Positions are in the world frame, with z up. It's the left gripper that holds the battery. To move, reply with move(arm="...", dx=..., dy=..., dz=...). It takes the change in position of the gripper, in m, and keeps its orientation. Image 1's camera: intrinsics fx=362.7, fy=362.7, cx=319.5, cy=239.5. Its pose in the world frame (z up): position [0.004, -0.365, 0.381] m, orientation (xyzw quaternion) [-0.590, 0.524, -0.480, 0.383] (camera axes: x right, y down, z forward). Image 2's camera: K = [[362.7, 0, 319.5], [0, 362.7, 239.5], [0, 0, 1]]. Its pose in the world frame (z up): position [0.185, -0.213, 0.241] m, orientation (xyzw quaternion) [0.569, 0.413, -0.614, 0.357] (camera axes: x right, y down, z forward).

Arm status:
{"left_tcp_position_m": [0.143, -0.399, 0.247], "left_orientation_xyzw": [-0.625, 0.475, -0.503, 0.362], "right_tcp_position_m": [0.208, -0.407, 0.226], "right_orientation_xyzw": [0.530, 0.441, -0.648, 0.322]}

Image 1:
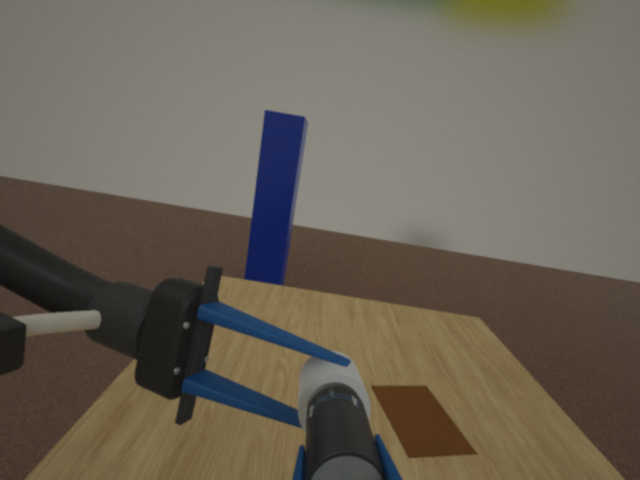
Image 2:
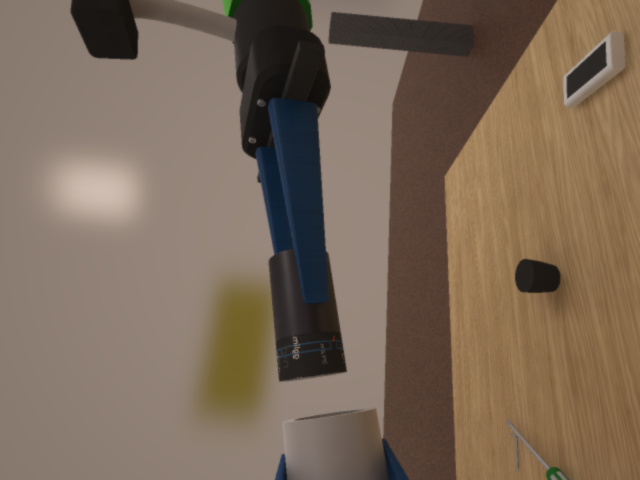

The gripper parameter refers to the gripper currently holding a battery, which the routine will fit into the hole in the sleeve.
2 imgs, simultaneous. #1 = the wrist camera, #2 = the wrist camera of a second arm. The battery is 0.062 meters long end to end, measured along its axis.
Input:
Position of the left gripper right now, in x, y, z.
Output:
[0.143, -0.399, 0.247]
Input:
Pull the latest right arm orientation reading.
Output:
[0.530, 0.441, -0.648, 0.322]
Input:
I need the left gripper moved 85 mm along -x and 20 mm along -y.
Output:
move(arm="left", dx=-0.085, dy=-0.020, dz=0.000)
